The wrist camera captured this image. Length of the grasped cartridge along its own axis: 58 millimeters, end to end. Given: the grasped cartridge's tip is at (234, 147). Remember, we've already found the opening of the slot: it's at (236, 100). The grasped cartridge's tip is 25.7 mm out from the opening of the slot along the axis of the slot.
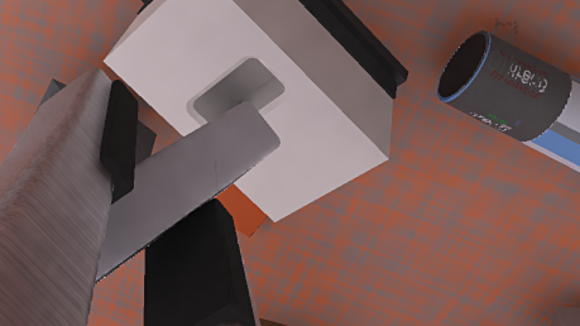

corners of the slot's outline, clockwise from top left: (187, 107), (252, 57), (287, 92), (221, 139)
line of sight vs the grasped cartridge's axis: 39°
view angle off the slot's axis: 34°
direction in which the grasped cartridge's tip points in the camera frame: [0.62, -0.34, 0.71]
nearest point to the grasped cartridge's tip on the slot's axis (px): (210, 162)
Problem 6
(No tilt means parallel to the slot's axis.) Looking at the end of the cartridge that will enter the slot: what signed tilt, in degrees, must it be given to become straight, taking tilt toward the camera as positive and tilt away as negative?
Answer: 4°
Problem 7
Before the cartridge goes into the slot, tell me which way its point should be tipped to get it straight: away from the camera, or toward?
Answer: Toward
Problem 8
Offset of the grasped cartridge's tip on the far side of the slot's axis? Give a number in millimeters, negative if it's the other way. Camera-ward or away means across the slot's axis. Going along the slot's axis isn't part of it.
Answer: -6.3
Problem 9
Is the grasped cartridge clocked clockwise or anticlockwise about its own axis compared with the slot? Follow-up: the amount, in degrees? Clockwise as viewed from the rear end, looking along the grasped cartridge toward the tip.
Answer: 6° anticlockwise
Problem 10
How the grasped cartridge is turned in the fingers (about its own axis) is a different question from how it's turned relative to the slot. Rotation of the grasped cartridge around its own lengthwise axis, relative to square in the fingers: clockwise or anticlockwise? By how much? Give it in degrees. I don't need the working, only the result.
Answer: 18° anticlockwise
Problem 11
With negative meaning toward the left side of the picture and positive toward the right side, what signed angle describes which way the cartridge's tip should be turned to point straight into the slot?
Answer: -22°
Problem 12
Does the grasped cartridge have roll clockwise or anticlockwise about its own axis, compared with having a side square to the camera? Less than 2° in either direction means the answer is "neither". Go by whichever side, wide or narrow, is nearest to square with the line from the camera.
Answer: anticlockwise
